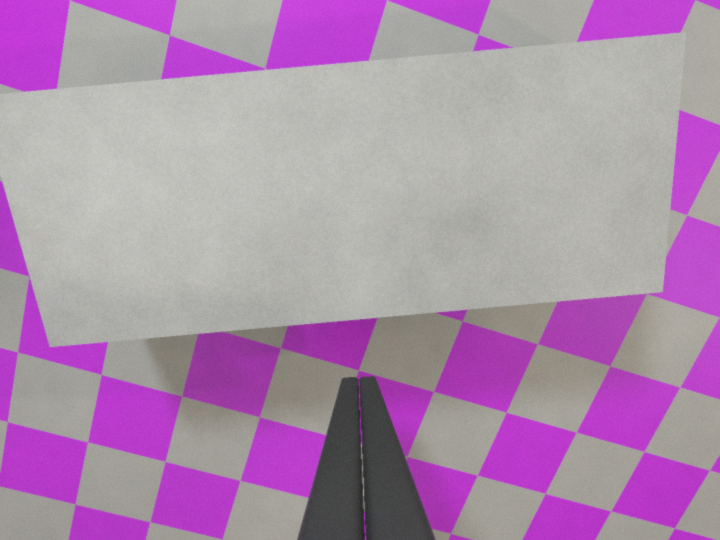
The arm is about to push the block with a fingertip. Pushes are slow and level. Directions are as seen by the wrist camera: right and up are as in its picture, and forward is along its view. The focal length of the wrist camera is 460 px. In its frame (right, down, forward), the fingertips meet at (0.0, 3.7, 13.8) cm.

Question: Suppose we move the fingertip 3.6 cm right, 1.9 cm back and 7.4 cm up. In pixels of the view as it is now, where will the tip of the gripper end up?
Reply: (497, 125)

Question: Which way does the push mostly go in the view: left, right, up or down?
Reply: up

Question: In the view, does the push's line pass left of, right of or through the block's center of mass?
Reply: Right of it

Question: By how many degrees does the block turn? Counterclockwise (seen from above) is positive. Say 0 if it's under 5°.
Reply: 31
